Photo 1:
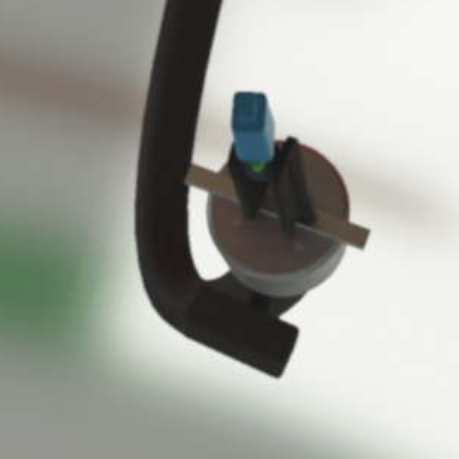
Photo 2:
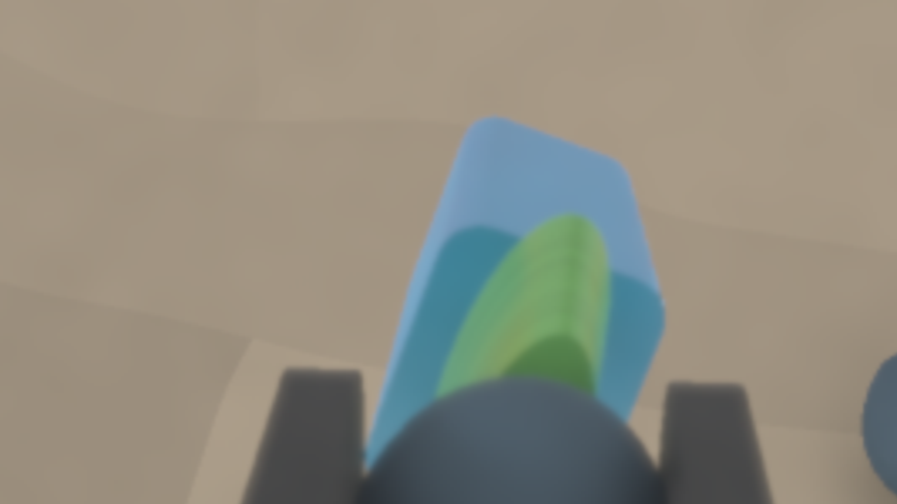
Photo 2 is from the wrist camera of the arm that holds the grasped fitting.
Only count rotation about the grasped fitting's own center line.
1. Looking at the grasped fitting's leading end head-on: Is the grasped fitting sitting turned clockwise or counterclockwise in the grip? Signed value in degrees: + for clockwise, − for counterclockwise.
-18
